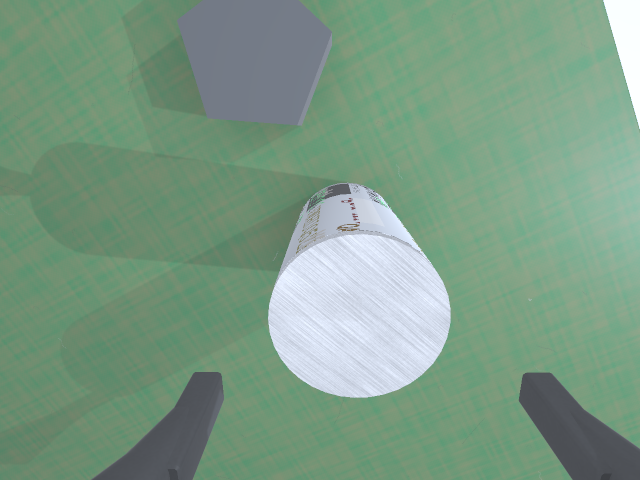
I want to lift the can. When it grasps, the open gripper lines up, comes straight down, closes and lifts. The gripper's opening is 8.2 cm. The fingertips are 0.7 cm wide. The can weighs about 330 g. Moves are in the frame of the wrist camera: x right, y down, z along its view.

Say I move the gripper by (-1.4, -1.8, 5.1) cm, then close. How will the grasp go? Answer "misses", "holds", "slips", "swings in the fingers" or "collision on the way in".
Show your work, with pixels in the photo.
Open fingertips: (220, 294) and (419, 293)
Their height above the table: 10.2 cm
Way in: a finger hits the can at (433, 306).
Answer: collision on the way in
